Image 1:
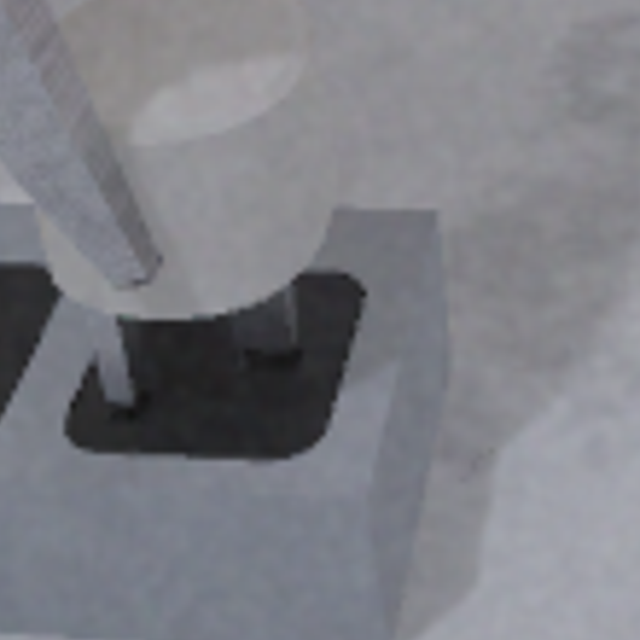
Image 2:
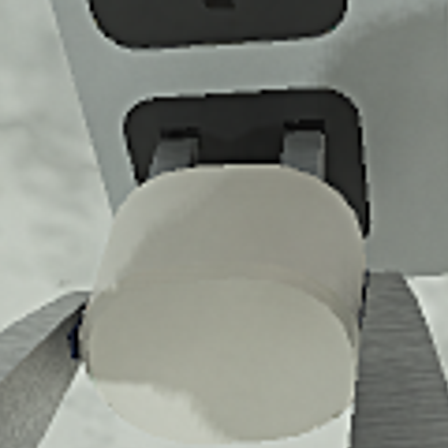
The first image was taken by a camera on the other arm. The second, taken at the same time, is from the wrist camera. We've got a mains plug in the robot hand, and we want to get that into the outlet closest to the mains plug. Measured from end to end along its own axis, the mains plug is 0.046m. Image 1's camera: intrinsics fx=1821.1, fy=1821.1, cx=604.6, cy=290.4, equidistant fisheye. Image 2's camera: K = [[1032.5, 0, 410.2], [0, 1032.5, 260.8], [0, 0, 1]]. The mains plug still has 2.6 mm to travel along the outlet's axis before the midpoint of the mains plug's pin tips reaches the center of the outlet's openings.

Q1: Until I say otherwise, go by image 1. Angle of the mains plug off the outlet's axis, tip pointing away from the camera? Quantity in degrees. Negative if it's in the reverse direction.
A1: 0
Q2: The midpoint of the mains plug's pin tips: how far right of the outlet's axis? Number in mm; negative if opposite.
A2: 0
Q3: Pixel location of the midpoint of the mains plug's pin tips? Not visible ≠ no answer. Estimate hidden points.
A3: [215, 342]
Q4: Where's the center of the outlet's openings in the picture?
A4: [218, 357]
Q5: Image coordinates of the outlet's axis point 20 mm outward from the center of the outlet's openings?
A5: [196, 237]
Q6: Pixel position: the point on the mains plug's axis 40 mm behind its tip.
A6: [170, 87]
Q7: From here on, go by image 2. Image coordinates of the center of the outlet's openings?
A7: [251, 180]
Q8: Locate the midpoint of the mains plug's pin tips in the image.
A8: [250, 188]
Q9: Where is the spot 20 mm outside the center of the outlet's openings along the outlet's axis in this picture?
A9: [241, 247]
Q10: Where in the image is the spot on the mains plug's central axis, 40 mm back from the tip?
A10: [227, 339]
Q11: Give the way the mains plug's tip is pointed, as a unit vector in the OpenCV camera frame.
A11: [-0.04, -0.62, 0.78]
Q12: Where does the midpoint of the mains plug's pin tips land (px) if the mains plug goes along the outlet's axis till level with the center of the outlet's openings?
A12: [251, 180]
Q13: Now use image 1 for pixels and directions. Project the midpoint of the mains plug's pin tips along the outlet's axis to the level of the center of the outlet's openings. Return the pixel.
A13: [218, 357]
